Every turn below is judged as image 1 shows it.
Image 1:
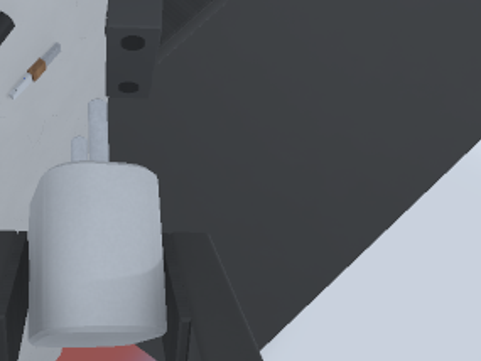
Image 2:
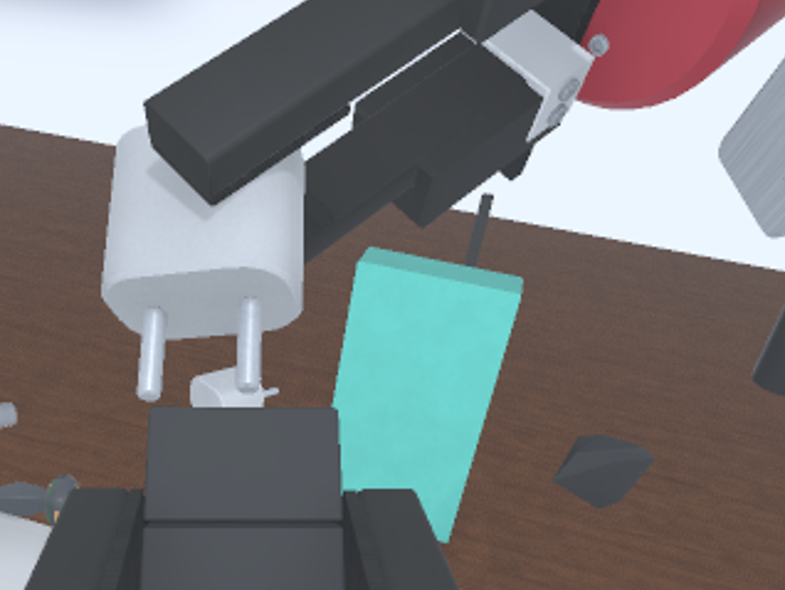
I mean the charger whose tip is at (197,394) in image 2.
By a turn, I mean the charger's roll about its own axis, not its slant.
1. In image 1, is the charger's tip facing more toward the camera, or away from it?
Away

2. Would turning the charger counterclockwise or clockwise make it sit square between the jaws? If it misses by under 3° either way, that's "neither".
Counterclockwise

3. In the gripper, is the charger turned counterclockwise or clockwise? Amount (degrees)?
Clockwise, 14°
